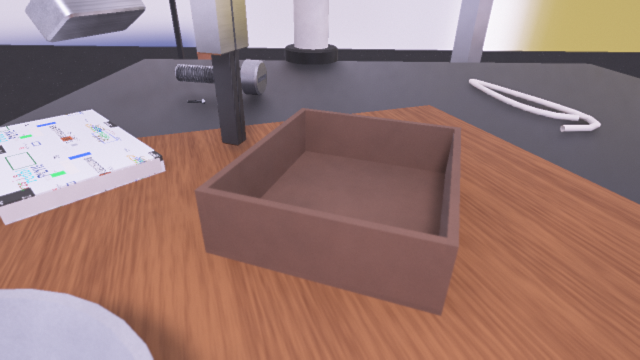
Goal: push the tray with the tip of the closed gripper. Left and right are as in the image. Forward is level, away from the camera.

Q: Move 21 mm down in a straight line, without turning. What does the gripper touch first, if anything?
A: The table
